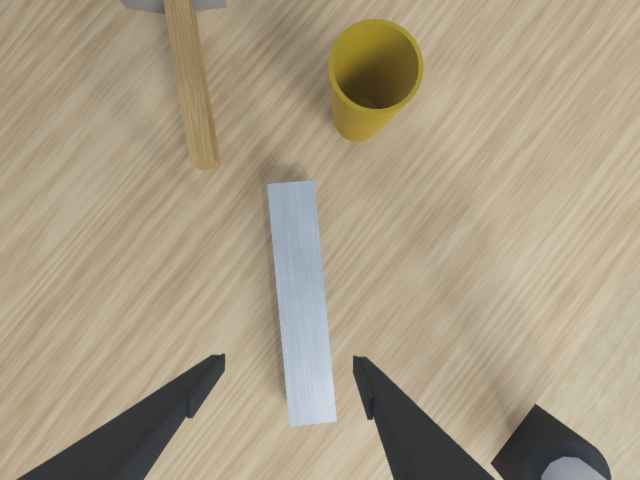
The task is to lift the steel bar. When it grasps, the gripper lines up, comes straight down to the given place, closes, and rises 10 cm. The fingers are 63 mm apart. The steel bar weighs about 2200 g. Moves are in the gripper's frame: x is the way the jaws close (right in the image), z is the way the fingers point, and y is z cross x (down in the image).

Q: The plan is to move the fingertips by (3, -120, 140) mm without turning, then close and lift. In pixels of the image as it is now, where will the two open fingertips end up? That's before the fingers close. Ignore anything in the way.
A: (274, 180) and (338, 182)

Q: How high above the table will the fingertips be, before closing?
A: 7 mm

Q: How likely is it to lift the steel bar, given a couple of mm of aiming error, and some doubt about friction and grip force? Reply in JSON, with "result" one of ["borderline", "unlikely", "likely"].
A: {"result": "unlikely"}

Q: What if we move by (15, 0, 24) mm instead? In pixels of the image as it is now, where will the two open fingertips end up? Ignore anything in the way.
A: (263, 345) and (372, 346)

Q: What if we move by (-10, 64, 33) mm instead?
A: (222, 445) and (326, 445)

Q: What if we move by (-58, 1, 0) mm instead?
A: (105, 362) and (235, 364)

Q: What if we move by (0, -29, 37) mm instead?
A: (244, 291) and (345, 293)

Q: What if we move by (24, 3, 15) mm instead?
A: (278, 356) and (392, 357)

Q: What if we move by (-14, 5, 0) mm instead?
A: (197, 372) and (325, 374)

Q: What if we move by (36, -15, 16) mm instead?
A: (300, 323) and (413, 325)

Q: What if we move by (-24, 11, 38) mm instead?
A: (205, 353) and (306, 355)
